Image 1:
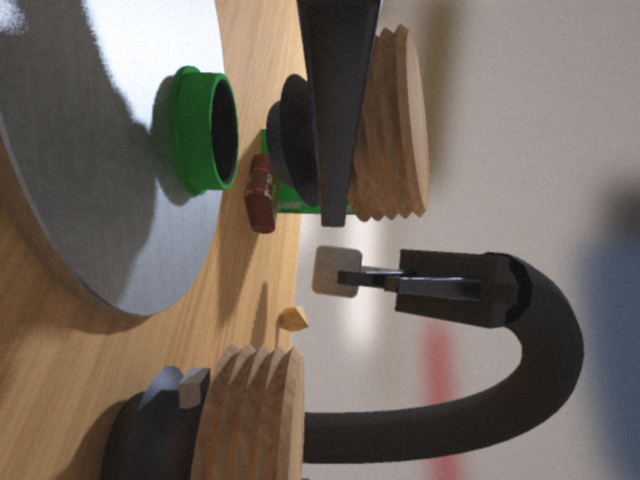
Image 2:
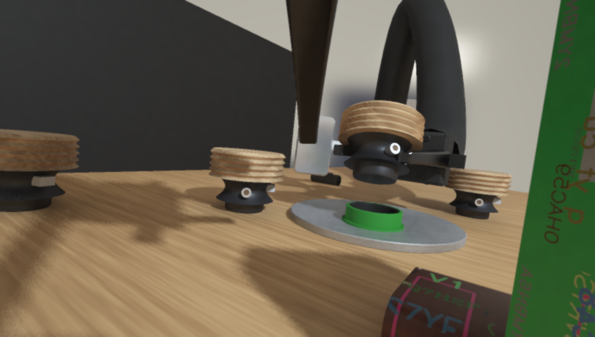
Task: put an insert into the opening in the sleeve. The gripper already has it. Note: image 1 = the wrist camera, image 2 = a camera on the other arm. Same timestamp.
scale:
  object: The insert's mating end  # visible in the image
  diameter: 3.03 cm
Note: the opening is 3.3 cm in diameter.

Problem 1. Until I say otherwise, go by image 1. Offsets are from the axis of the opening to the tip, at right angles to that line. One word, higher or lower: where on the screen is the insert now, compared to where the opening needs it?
lower
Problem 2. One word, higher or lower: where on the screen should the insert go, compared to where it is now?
higher
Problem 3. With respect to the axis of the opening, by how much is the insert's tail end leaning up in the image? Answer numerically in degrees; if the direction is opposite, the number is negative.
+9
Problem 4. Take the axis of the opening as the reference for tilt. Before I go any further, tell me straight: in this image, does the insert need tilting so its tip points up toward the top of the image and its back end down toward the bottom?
Yes
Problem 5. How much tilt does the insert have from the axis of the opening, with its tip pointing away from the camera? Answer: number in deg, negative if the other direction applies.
+16
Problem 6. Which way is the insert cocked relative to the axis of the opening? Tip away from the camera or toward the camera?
away
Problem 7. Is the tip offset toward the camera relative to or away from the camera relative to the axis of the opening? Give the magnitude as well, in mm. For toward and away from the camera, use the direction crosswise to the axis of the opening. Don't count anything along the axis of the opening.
away, 2.2 mm
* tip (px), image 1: (284, 146)
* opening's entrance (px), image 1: (226, 133)
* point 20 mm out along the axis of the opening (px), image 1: (284, 134)
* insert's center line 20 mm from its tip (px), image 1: (339, 137)
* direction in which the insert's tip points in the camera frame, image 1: [-0.94, 0.07, 0.34]
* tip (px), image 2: (374, 179)
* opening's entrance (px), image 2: (374, 207)
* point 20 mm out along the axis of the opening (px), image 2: (377, 179)
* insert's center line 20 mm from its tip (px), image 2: (377, 152)
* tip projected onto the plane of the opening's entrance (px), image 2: (370, 208)
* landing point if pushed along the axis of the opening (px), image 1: (228, 144)
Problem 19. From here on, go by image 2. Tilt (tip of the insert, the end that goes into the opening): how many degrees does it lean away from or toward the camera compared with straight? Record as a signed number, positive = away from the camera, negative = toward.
-19°
